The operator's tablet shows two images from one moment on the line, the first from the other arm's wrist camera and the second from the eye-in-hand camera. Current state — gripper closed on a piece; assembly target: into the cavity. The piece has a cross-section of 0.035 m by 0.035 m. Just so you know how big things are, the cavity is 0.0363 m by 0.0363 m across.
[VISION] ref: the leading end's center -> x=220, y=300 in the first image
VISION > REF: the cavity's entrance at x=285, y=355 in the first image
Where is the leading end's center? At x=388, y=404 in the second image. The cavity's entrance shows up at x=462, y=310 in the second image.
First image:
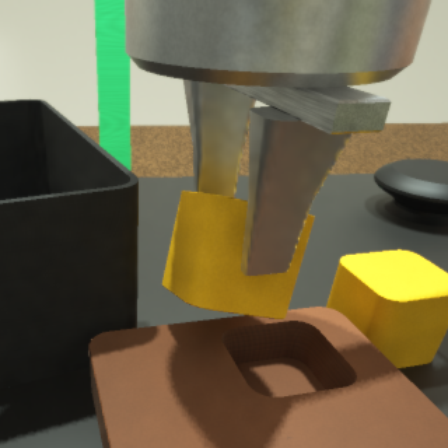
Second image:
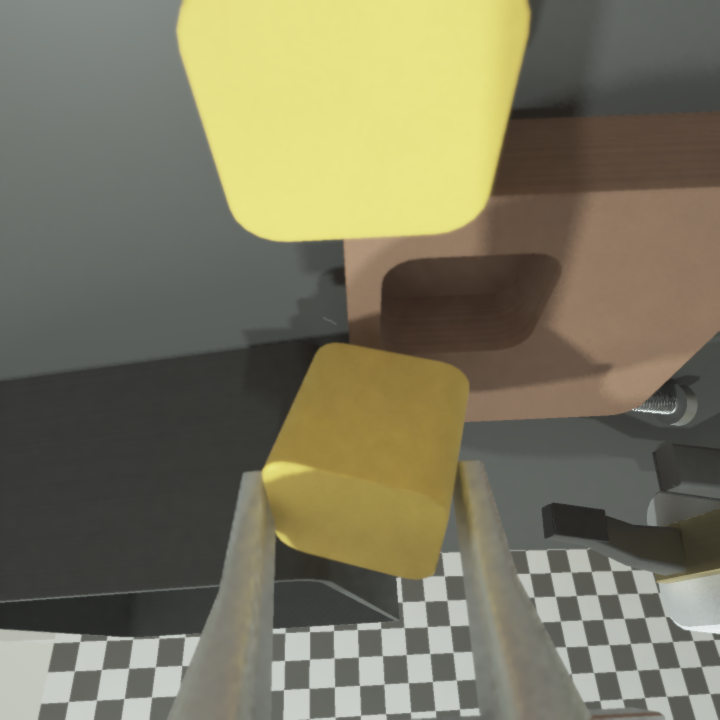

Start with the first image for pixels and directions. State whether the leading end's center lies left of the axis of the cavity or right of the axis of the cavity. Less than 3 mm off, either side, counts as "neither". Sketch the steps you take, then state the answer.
Leading end at x=220, y=300, cavity at x=285, y=355
Gap along the axis ≈ 13.3 mm
Pushed straight in, it lands at x=216, y=332
Its miss has a component of 72.4 px left
Scale that way ≈ 3.0 px/mm
Offset = 72.4 / 3.0 = 24.1 mm
Answer: left
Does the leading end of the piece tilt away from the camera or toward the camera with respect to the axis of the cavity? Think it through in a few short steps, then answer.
If it were straight, the piece would be seen about 58° from end-on
It's seen about 80° from end-on
Its back end leans 80 - 58 = 22° away from the camera, so its leading end points toward the camera
Answer: toward
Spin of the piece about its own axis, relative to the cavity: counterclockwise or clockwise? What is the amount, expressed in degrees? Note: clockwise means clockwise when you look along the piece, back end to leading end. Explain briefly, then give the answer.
Across its leading end, its midline runs from x=172, y=293 to x=265, y=307
Matched to the cavity, that would run from x=172, y=293 to x=266, y=307
So it's rolled about 0°
Answer: 0°
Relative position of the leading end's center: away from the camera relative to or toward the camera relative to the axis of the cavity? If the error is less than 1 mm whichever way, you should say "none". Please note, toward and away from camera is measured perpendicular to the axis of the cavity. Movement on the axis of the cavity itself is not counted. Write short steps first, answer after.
The first image: leading end at x=220, y=300, cavity at x=285, y=355
The second image: leading end at x=388, y=404, cavity at x=462, y=310
Let g be the gap along the axis, d the offset away from the first image's camera, and s the offset to the right in the first image
s ≈ -24.1 mm
In the first image it looks 12.7 mm out along the axis: 0.8 g + 0.59 d + 0.05 s = 12.7
In the second image it looks 18.6 mm out along the axis: 0.83 g - 0.38 d - 0.4 s = 18.6
Solving: g = 13.3 mm, d = 5.5 mm
Answer: away
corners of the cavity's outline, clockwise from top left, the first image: x=215, y=330, x=308, y=318, x=367, y=383, x=257, y=400
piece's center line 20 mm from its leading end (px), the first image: x=235, y=241
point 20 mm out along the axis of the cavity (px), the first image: x=298, y=304
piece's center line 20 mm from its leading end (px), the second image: x=367, y=474
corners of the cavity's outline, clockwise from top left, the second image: x=382, y=259, x=572, y=251, x=524, y=349, x=378, y=355
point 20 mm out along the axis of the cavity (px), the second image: x=476, y=392
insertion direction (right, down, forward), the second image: [-0.04, -0.87, 0.50]
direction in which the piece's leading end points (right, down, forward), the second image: [0.25, -0.69, 0.68]
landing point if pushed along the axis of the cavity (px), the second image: x=384, y=355
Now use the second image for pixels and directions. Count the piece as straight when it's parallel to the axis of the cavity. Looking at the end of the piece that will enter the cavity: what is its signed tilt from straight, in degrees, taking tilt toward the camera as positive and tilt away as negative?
-18°
